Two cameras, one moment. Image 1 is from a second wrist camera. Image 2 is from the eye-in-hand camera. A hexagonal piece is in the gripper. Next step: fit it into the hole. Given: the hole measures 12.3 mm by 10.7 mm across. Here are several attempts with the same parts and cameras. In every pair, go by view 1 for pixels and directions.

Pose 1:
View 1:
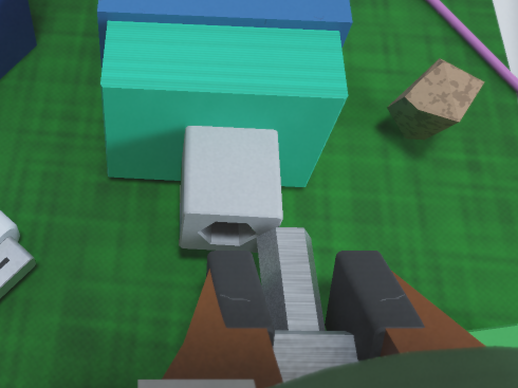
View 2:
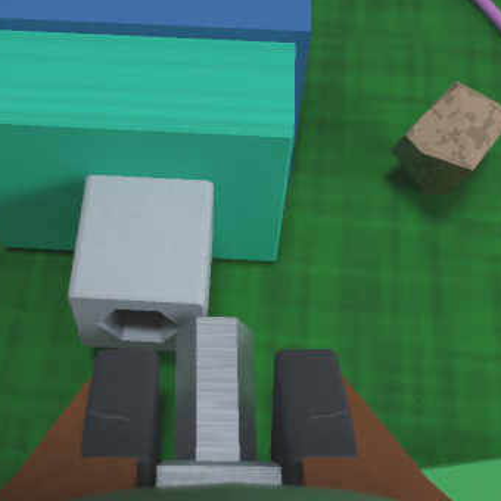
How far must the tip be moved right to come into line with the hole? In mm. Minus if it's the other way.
-11.9
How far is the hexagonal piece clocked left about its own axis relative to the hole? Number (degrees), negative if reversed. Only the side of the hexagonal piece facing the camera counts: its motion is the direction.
-3

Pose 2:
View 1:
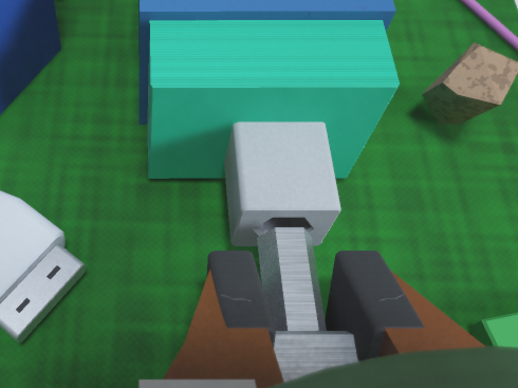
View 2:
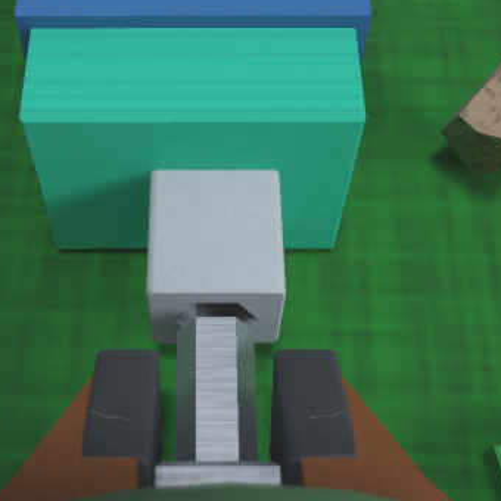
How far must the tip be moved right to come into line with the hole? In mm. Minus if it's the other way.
0.0
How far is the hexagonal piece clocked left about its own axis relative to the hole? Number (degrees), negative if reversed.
0
